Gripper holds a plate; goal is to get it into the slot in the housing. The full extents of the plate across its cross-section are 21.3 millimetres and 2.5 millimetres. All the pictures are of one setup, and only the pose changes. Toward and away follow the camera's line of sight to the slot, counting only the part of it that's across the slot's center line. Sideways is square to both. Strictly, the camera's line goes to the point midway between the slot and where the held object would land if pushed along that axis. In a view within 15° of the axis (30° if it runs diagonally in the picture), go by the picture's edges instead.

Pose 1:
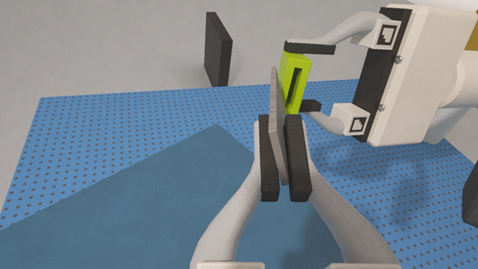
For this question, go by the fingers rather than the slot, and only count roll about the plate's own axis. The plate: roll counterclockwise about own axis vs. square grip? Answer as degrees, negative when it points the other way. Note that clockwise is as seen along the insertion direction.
14
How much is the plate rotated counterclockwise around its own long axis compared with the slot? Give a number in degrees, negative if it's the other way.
25
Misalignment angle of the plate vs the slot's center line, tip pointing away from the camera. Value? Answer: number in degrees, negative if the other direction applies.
-3
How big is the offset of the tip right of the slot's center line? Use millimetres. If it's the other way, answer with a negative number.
-7.1
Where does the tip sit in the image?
(277, 85)
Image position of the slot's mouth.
(293, 88)
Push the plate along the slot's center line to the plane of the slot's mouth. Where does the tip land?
(277, 84)

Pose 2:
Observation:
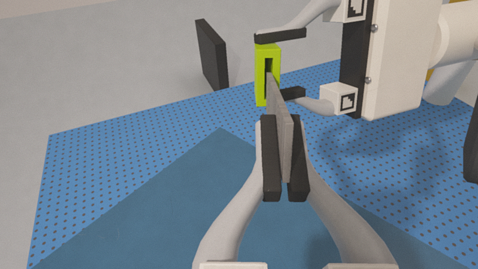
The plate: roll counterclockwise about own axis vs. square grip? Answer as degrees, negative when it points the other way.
0
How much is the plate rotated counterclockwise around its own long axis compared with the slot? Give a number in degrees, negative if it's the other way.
0
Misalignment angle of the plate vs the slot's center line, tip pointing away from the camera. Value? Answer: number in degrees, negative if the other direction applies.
0
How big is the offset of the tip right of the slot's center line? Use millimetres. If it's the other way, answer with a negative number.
-2.0
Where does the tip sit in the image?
(268, 91)
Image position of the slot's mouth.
(268, 79)
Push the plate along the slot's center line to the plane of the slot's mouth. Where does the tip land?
(268, 90)

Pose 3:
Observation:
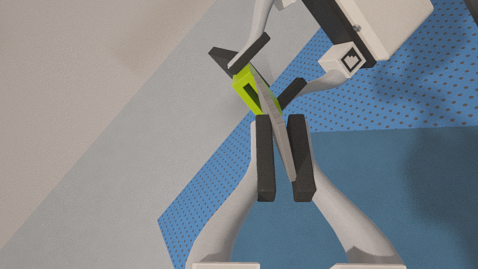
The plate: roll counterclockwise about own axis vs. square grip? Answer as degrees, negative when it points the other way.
14
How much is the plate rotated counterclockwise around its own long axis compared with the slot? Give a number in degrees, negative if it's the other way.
-23
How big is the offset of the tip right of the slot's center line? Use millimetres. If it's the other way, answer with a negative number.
1.8
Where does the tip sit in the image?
(259, 92)
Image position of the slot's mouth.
(258, 100)
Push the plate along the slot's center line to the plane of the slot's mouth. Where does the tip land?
(259, 91)

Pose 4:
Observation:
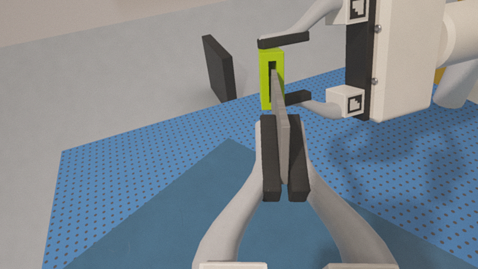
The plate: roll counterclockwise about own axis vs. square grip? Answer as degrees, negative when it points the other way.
1
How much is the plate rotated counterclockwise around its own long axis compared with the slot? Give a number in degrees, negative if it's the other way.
-1
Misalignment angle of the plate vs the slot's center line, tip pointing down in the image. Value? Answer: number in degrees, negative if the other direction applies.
-5
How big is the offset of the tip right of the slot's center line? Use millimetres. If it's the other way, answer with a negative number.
0.4
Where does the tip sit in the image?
(273, 88)
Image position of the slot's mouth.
(272, 82)
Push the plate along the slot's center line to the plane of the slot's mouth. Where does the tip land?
(273, 87)
